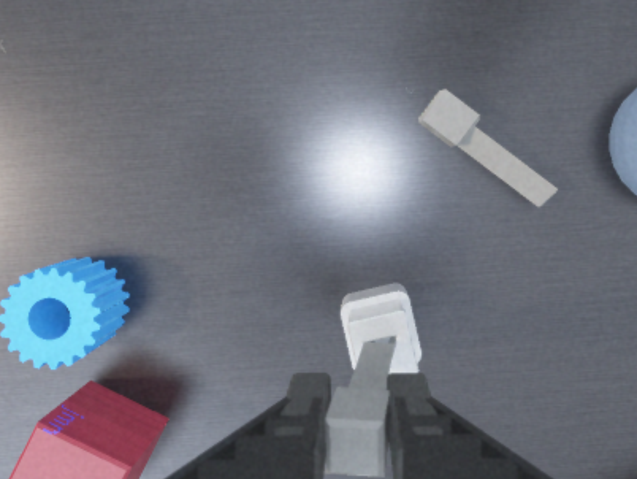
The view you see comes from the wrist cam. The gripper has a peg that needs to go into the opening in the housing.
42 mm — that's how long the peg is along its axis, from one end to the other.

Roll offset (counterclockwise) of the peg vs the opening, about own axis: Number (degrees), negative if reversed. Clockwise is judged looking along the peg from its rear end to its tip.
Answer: -13
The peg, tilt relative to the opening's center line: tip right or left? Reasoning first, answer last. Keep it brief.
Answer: Tip at [379, 350]
30 mm back along its center line: [363, 414]
If it were straight, that would be at [384, 399]
The difference has a component of 23.4 px left
At about 5.18 px/mm, that's 23.4 / 5.18 = 4.5 mm
Its rear end leans asin(4.5 / 30) = 9° that way, so its tip points right
So: Right
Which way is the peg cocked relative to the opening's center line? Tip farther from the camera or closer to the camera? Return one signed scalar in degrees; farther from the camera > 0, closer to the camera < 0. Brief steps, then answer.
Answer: Tip at [379, 350]
30 mm back along its center line: [363, 414]
If it were straight, that would be at [384, 399]
The difference has a component of 13.3 px farther from the camera
At about 5.16 px/mm, that's 13.3 / 5.16 = 2.6 mm
Its rear end leans asin(2.6 / 30) = 5° that way, so its tip points closer to the camera
So: -5
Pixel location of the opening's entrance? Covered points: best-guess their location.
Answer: [383, 349]
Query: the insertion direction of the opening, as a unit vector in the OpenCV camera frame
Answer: [-0.02, -0.01, 1.00]
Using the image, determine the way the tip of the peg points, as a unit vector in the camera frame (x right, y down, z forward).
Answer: [0.12, -0.11, 0.99]
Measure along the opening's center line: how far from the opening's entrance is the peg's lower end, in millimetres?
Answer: 0.5 mm
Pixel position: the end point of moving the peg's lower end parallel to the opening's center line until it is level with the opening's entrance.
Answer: [379, 350]
